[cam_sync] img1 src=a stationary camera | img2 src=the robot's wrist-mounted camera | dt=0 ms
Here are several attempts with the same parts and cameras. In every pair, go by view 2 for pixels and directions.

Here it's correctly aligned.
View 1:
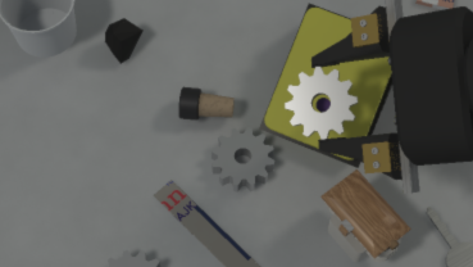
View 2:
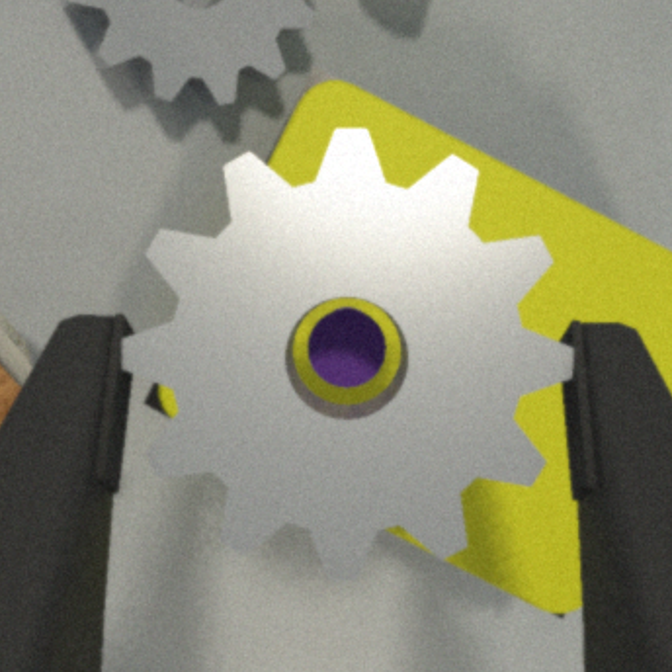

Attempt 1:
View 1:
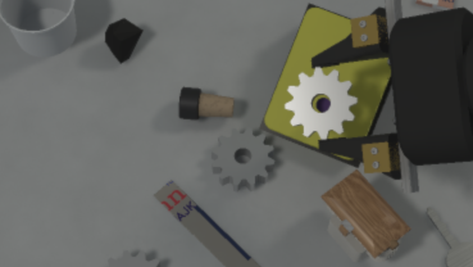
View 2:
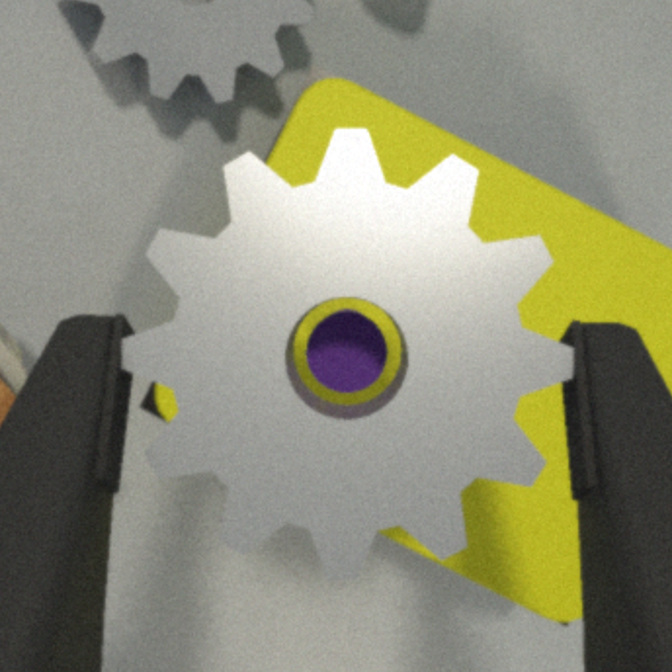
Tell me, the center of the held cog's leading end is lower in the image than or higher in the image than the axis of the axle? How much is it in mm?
0.3 mm higher
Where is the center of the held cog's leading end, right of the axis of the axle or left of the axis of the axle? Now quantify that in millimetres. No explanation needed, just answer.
0.1 mm right
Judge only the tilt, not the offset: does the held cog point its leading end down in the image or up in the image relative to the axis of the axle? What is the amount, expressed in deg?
0 deg

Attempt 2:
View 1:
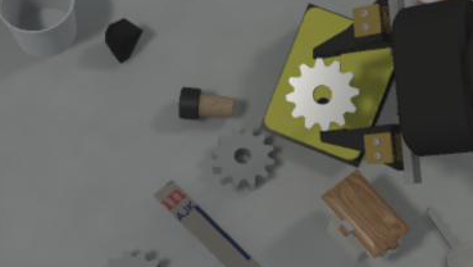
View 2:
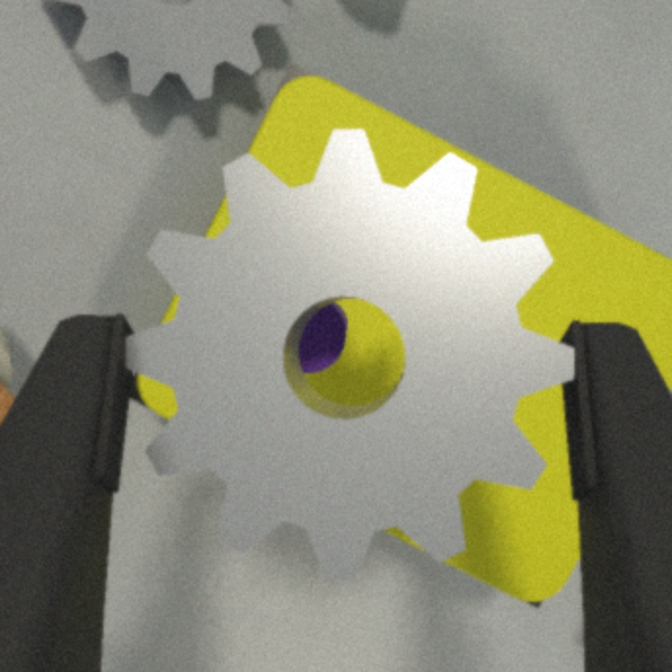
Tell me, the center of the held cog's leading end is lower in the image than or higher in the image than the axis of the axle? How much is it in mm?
1.7 mm lower
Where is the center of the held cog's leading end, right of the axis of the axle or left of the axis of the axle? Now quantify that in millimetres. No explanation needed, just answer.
5.6 mm right
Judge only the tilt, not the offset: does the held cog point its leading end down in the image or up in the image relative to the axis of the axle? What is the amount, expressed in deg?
1 deg down

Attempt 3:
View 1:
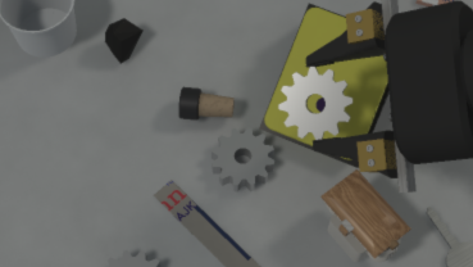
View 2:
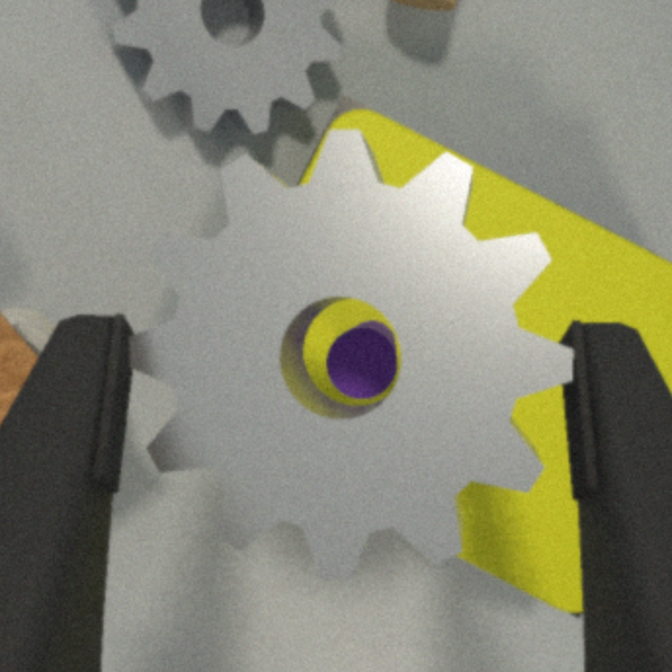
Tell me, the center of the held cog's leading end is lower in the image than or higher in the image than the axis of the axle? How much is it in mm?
2.5 mm higher
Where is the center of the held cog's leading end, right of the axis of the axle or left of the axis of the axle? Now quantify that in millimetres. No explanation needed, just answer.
0.0 mm
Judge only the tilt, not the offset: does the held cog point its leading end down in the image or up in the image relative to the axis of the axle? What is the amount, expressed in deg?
0 deg
